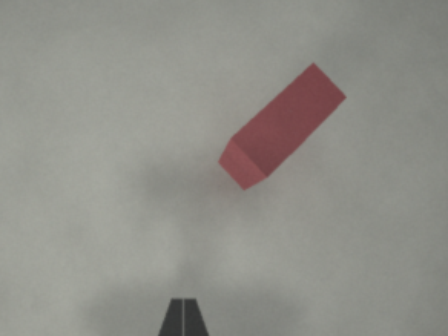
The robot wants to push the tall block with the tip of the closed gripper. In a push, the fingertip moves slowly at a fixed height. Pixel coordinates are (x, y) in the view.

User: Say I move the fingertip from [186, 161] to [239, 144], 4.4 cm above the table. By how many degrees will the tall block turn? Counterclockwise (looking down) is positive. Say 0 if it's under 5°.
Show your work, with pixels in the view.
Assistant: In the view, it goes mostly right.
The center of mass is at [276, 133]. Projected to the push's height, it's at [280, 128].
The push's line passes through the center of mass.
Pushing right, through the center of mass, slides it with almost no turn.
Answer: 0
